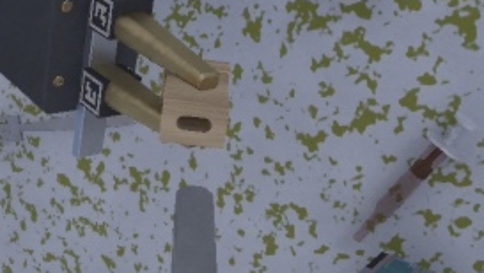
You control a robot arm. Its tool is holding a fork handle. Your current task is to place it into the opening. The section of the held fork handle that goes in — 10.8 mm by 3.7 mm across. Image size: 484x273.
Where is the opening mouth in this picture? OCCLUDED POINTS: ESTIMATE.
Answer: [193, 124]
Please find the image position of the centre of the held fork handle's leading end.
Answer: [194, 189]
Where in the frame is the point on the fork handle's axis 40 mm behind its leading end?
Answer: [194, 268]
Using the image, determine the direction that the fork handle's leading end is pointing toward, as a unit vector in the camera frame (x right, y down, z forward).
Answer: [0.03, -0.37, 0.93]
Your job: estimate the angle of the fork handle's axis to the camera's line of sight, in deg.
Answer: 27°
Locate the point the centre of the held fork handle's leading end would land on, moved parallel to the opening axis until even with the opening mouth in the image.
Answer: [195, 126]
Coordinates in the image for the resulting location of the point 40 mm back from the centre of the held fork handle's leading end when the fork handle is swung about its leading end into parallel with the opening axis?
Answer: [194, 267]
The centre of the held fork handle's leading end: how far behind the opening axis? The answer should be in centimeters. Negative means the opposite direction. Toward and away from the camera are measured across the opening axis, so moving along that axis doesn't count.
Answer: 0.1
